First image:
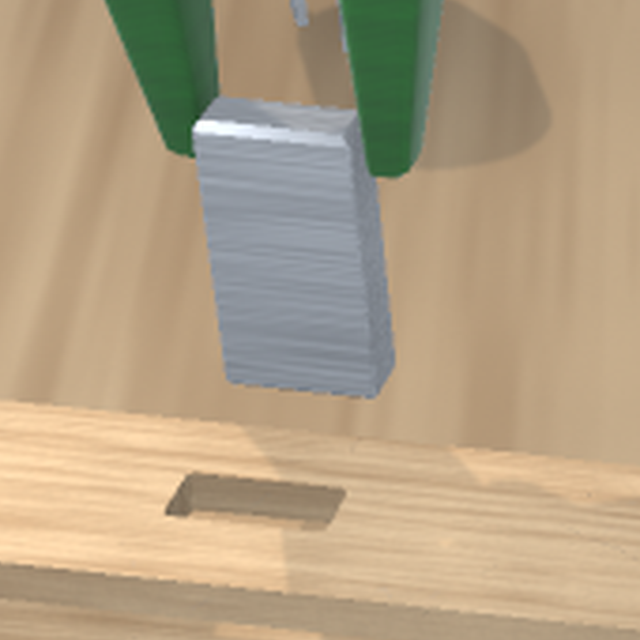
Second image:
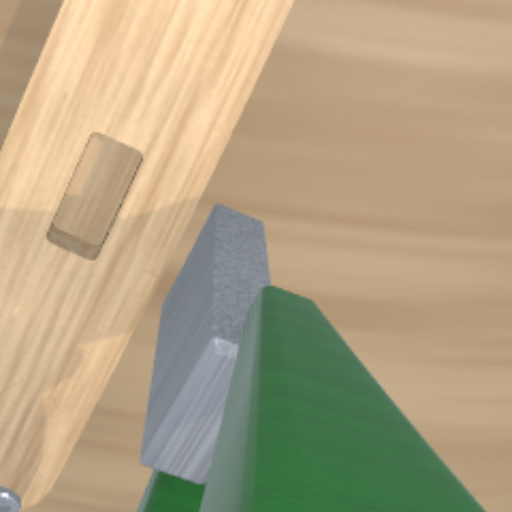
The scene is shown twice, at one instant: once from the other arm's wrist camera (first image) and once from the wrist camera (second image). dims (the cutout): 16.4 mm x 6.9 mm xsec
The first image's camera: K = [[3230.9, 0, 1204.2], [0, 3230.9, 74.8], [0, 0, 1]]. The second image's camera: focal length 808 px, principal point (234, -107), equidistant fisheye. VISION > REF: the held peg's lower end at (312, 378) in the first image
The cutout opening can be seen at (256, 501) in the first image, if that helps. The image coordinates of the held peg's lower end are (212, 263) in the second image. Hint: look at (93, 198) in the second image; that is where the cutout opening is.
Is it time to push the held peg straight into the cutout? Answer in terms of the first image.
Not yet. Move the held peg 6.8 mm left and 14.4 mm to the near side. Then guide it straight in.
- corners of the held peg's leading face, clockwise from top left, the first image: (252, 356), (389, 371), (373, 400), (234, 385)
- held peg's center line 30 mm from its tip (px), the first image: (282, 127)
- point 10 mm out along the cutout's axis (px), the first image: (245, 419)
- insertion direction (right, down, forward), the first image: [-0.04, 0.86, 0.51]
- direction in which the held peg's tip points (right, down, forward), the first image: [-0.04, 0.86, 0.51]
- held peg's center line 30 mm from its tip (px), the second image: (207, 412)
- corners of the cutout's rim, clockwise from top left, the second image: (92, 129), (145, 153), (94, 262), (44, 240)
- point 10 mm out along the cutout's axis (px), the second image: (79, 231)
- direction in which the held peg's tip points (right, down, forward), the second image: [-0.01, -0.01, 1.00]
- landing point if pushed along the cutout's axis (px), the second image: (212, 251)
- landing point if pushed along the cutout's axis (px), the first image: (315, 406)
